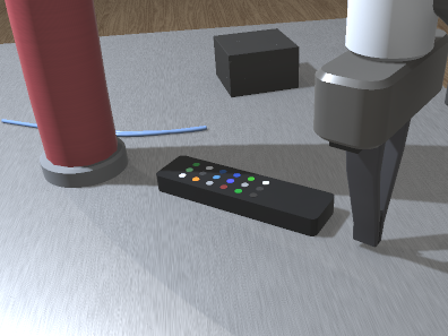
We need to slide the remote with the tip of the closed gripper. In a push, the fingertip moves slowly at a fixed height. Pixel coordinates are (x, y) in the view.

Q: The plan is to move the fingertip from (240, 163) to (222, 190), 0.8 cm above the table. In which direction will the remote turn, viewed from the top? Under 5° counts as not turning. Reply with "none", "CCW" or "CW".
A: CCW
